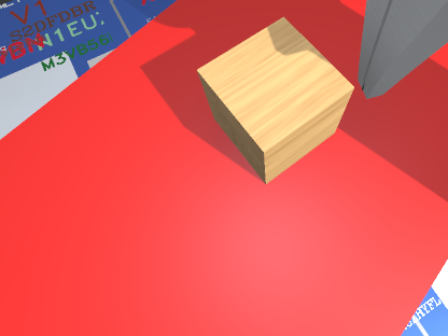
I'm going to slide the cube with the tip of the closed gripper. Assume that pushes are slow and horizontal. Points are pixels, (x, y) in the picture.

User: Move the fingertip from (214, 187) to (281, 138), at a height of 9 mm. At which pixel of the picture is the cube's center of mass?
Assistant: (274, 105)

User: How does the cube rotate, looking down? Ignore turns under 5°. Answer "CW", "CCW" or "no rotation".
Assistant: CCW
